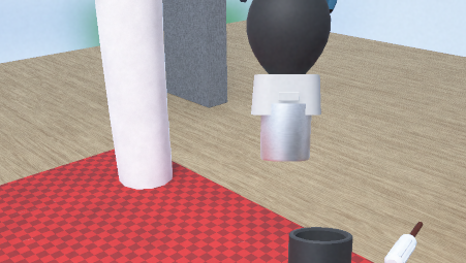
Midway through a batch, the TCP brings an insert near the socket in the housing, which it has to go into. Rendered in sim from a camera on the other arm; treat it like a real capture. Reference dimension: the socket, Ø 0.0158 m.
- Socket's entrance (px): x=320, y=234
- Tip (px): x=284, y=159
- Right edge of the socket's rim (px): x=345, y=234
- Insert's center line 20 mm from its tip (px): x=286, y=87
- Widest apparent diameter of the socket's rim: 50 px
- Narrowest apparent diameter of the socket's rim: 12 px
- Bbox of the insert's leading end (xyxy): [261, 157, 308, 161]
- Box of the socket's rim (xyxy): [295, 228, 345, 240]
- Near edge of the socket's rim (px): x=321, y=240
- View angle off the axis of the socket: 75.9°
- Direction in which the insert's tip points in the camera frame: [0.00, 0.96, 0.27]
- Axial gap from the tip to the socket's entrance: 24.0 mm
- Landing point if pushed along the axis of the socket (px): x=282, y=237

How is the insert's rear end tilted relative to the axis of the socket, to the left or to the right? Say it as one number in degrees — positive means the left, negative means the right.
0.0

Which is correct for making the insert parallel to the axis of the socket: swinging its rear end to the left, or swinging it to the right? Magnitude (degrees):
0.0°

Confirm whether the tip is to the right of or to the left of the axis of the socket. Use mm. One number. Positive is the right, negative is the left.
-11.6

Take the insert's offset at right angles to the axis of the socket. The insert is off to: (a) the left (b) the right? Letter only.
a

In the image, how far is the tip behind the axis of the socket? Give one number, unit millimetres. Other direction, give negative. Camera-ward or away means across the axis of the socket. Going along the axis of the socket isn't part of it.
-6.3

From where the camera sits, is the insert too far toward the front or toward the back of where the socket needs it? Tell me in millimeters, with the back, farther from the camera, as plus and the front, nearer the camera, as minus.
-6.3 mm
